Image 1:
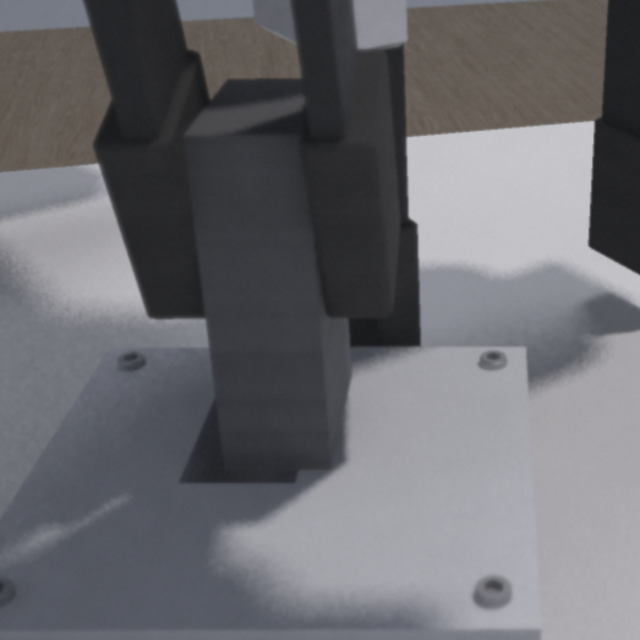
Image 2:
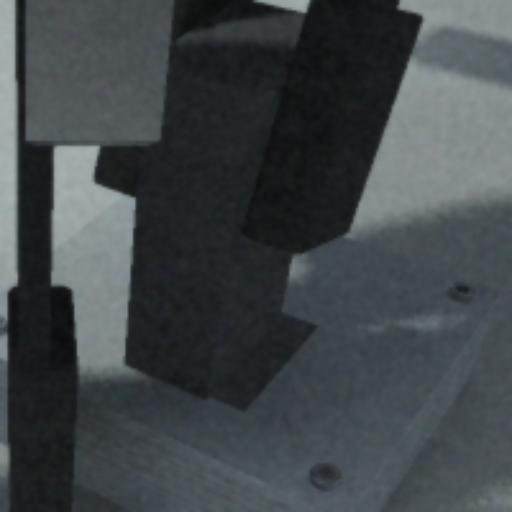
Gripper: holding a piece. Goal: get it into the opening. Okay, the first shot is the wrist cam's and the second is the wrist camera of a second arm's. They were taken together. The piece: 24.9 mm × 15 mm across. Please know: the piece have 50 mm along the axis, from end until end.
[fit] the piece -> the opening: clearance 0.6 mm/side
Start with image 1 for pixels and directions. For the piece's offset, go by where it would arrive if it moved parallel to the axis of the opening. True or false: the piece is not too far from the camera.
False

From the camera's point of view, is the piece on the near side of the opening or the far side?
The far side.

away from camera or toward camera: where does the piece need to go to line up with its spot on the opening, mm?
toward camera, 1 mm

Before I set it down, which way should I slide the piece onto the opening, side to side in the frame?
Left

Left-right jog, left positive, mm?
6 mm
